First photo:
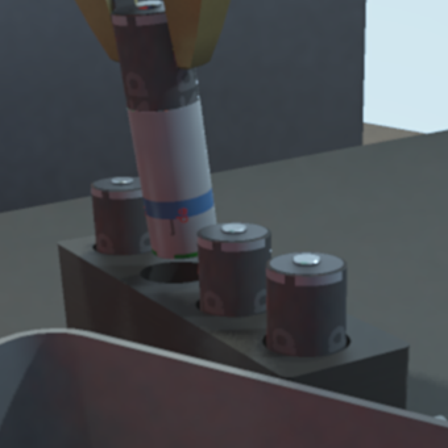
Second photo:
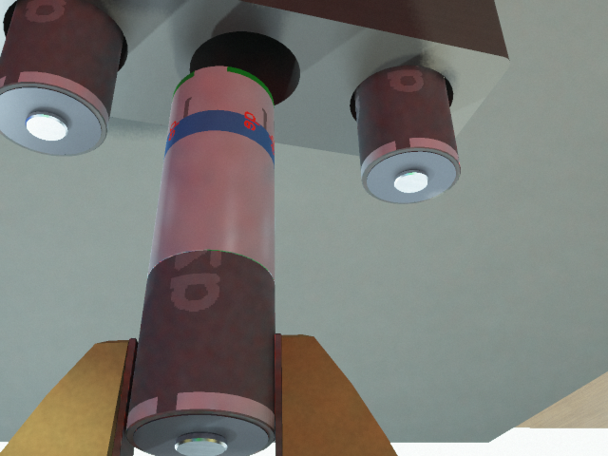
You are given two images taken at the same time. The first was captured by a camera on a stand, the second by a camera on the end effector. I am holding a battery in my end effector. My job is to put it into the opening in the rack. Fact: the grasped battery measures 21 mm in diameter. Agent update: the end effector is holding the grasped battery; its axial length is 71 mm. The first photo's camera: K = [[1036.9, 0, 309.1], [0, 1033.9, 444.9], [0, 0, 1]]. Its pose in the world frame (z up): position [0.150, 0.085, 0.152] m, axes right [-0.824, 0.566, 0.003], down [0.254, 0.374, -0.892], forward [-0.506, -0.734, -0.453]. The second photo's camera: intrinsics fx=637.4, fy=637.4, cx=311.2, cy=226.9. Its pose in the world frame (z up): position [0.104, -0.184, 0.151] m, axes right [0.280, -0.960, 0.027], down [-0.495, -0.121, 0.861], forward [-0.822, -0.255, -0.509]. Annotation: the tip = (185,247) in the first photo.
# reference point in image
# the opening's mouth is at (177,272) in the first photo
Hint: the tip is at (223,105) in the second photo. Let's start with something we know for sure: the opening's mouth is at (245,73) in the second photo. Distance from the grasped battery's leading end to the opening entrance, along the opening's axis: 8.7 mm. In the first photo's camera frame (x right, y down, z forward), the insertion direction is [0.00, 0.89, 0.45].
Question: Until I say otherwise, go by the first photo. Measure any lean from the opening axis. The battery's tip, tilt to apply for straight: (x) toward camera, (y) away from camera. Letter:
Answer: x
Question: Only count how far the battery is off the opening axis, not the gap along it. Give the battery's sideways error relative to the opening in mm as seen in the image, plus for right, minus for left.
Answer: +3 mm
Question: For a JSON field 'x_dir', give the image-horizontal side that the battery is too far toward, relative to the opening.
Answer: right
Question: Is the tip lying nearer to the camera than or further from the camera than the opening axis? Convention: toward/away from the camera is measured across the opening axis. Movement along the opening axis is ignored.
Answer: Nearer
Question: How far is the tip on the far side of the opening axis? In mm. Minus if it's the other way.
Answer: -3
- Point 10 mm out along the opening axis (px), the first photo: (175,241)
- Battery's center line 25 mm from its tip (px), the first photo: (173,168)
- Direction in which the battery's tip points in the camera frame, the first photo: [0.08, 0.85, 0.53]
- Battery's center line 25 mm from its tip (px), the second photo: (217,197)
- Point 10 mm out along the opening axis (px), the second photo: (244,109)
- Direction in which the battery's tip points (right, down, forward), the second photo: [-0.04, -0.79, 0.61]
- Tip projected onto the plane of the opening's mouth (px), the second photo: (225,74)
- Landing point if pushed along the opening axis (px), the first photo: (187,274)
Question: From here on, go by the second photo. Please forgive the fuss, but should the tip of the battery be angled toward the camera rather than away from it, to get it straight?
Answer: Yes
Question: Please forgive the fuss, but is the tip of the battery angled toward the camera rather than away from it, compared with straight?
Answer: No
